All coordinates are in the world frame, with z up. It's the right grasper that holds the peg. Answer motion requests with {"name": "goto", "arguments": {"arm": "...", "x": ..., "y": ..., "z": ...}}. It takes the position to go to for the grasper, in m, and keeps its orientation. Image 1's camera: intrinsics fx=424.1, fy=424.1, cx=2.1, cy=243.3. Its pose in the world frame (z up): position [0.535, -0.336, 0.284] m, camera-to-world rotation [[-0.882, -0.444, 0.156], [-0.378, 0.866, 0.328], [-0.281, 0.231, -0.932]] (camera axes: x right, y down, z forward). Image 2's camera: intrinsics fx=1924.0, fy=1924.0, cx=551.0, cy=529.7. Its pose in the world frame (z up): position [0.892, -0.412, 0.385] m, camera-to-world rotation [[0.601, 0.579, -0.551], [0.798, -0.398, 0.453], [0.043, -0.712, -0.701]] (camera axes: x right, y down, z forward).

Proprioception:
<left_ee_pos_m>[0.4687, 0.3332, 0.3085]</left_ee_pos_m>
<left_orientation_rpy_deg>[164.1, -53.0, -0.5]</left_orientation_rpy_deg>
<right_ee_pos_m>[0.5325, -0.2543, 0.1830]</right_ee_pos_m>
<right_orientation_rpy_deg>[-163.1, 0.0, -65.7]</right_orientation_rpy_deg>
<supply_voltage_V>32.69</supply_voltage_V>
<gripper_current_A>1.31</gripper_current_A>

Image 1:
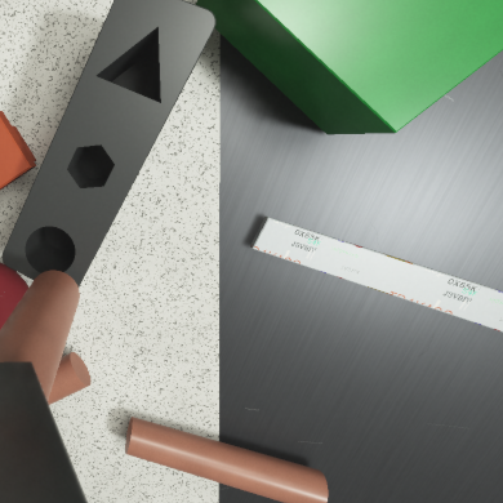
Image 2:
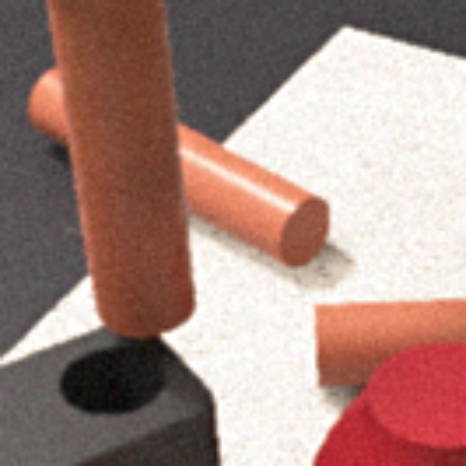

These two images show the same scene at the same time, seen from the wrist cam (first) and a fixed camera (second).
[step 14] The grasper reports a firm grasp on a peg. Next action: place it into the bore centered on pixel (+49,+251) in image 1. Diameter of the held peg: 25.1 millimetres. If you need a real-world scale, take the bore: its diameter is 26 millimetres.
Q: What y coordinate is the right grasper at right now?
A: -0.2543
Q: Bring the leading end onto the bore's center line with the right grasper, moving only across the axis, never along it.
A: {"name": "goto", "arguments": {"arm": "right", "x": 0.5444, "y": -0.2709, "z": 0.1830}}
